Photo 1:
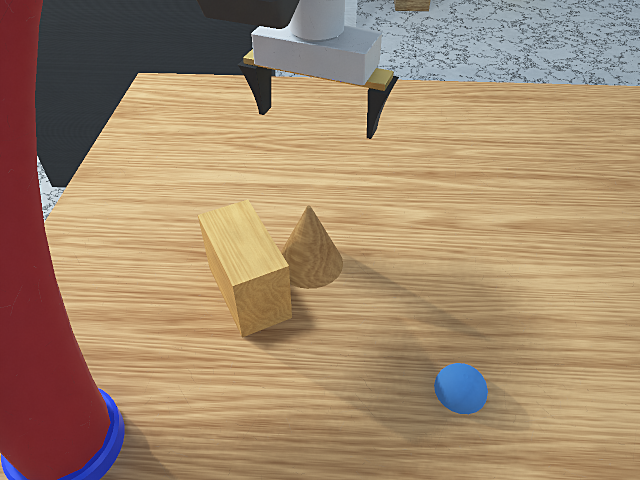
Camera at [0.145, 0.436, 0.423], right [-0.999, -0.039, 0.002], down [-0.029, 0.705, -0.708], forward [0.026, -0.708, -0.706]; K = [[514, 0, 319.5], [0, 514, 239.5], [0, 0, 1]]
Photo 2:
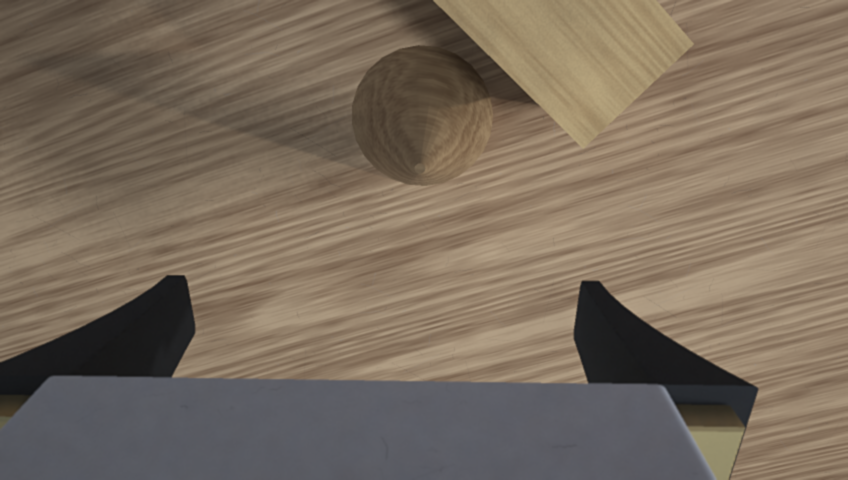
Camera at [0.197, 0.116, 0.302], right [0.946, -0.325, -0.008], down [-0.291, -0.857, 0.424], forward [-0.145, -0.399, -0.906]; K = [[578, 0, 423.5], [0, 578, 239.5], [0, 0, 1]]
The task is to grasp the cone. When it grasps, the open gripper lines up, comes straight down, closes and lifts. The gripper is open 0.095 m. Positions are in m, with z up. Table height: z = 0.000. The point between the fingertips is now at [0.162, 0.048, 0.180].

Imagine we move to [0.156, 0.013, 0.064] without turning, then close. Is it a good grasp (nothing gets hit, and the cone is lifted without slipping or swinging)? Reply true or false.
false
